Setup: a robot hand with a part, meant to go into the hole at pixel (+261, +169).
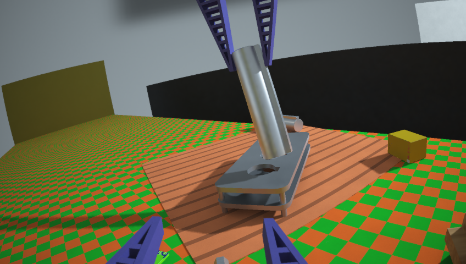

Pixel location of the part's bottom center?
[276, 155]
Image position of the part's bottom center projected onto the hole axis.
[259, 156]
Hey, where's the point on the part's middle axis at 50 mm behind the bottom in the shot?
[259, 100]
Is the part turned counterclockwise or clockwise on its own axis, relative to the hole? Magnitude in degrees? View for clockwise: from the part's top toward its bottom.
0 deg
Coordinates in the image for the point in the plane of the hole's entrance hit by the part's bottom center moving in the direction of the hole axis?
[277, 168]
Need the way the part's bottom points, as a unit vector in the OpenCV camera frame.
[0.29, 0.96, 0.04]
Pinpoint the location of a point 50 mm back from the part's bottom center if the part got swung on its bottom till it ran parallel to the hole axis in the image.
[268, 98]
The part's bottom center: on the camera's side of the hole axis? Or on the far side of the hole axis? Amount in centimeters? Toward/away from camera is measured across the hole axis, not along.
Can't tell exactly from this view: probably between 0.90 cm to the camera's side and 0.10 cm to the far side. I'd look again from closer, or from another side.
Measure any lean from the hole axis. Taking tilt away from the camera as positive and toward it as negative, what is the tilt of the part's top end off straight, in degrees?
+10°
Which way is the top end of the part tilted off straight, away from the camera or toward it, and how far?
Away from the camera, 10 degrees
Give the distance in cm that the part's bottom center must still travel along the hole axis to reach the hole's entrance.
1.27 cm
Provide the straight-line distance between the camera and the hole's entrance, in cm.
23.4 cm
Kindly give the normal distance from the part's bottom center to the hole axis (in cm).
1.53 cm
